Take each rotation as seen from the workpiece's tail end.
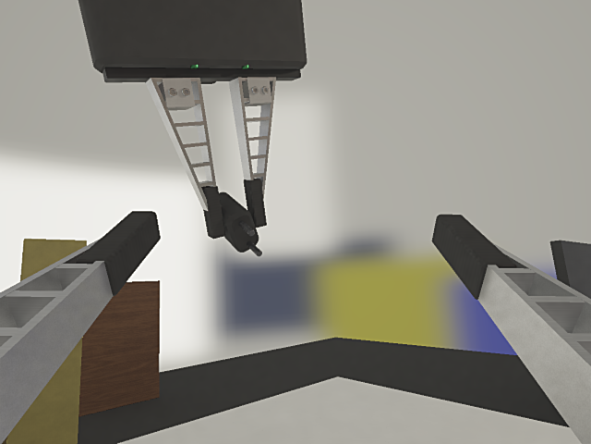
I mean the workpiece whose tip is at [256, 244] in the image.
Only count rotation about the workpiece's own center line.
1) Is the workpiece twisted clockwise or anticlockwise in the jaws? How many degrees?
clockwise, 18°
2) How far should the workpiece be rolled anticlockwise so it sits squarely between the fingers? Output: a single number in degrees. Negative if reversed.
18
